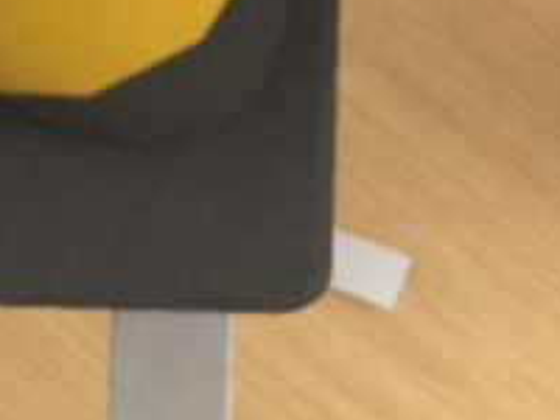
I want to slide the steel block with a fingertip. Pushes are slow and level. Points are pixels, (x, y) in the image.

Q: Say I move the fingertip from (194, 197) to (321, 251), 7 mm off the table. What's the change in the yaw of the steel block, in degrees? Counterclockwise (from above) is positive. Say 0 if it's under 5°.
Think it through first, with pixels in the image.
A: In the image, it goes mostly right.
The center of mass is at (356, 266).
The push's line passes through the center of mass.
Pushing right, through the center of mass, slides it with almost no turn.
Answer: 0
